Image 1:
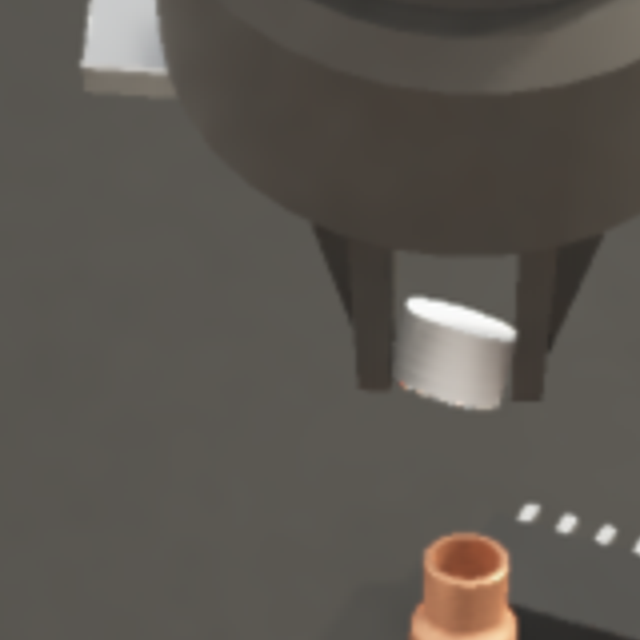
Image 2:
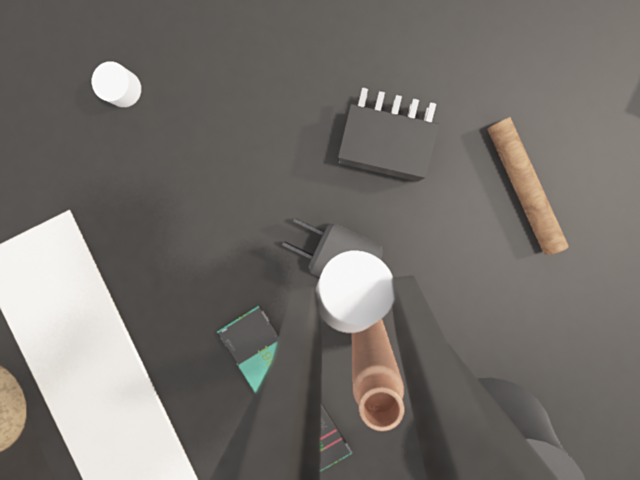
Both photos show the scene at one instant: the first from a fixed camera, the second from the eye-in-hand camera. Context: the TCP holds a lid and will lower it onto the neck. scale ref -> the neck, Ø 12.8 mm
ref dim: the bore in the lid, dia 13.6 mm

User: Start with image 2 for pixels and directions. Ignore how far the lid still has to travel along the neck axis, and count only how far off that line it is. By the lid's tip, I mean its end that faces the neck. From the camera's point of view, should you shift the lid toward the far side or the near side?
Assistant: The far side
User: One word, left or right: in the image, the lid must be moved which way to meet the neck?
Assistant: right
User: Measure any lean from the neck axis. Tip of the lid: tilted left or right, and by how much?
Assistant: Left by 14°
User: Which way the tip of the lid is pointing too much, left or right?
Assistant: It points too much to the left.
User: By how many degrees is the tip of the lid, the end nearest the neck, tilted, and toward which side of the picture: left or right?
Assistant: 14° to the left
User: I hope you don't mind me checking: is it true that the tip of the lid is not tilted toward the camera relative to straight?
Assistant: Yes
